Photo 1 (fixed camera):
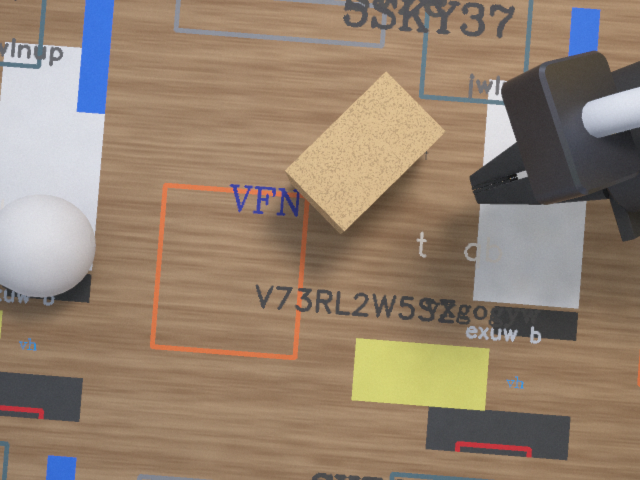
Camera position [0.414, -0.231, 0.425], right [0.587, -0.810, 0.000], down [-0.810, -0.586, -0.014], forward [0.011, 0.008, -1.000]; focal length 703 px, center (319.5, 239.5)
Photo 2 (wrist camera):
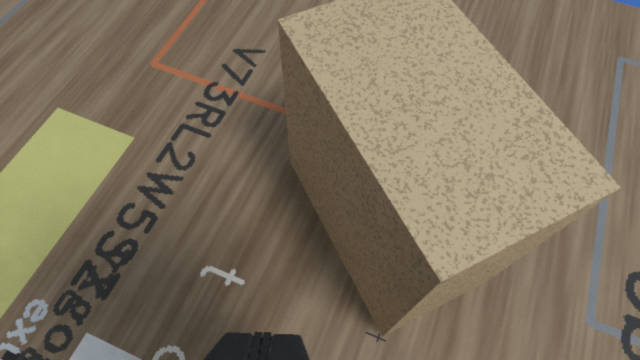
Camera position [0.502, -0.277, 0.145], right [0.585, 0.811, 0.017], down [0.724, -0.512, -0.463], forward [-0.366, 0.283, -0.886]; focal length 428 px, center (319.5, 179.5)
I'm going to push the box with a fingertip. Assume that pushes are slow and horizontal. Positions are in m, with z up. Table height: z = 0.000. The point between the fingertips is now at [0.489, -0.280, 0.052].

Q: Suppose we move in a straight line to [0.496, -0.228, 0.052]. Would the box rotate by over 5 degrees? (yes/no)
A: yes
